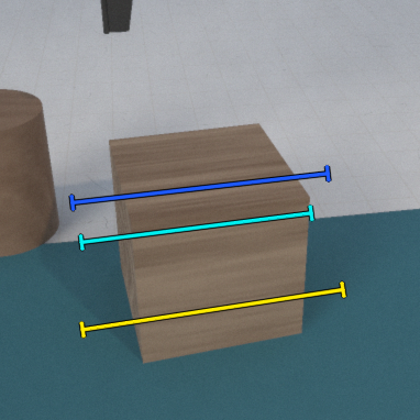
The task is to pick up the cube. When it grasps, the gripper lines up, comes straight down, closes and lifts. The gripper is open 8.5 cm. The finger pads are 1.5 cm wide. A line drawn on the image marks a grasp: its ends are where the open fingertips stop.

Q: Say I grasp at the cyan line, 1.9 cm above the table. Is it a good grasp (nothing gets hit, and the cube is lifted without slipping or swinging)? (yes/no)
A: yes
